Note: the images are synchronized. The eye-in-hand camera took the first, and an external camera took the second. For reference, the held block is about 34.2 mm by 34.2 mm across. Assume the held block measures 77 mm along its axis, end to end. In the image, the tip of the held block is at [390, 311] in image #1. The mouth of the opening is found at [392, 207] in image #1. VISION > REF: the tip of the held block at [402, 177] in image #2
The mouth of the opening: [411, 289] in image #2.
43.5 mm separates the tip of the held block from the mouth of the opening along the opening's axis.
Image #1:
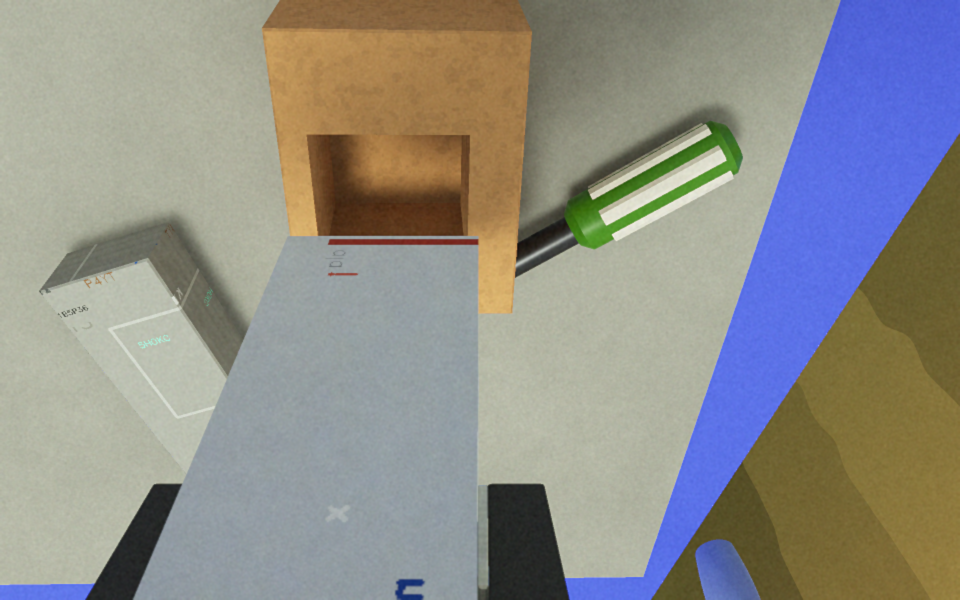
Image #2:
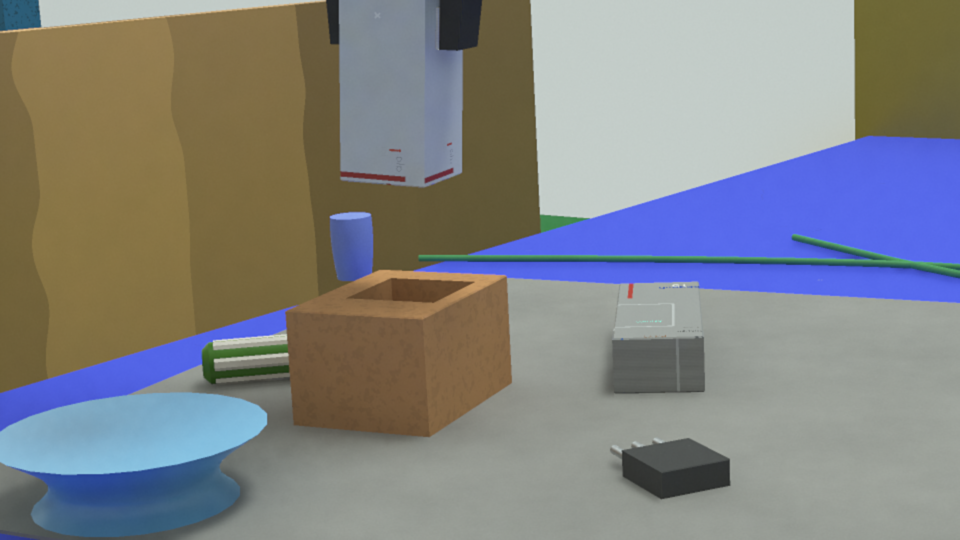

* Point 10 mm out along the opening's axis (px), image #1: [390, 227]
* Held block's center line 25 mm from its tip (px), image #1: [374, 400]
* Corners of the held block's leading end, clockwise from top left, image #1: [291, 237], [475, 237], [476, 376], [315, 376]
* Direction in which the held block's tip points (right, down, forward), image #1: [0.00, -0.58, 0.82]
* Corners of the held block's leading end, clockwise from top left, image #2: [342, 180], [381, 167], [459, 173], [423, 187]
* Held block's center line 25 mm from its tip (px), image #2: [402, 111]
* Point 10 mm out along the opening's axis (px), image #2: [410, 264]
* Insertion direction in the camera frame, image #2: [0.05, 0.98, 0.20]
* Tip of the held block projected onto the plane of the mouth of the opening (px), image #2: [408, 290]
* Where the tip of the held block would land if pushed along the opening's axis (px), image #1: [396, 205]
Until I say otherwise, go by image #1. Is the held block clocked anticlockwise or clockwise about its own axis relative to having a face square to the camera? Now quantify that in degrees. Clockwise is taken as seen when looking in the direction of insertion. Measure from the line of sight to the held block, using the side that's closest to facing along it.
12° anticlockwise
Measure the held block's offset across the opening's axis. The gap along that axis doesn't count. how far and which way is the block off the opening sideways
1.0 mm right
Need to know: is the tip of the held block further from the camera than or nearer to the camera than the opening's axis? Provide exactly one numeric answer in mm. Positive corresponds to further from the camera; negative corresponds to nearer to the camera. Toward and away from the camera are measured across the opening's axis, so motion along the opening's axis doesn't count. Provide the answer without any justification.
-0.5
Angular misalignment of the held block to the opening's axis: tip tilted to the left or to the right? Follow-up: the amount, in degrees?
4° right
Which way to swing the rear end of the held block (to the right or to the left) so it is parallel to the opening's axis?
Right
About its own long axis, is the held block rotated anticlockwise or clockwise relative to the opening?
Anticlockwise
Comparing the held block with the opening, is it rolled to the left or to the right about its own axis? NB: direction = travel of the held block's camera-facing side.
Left
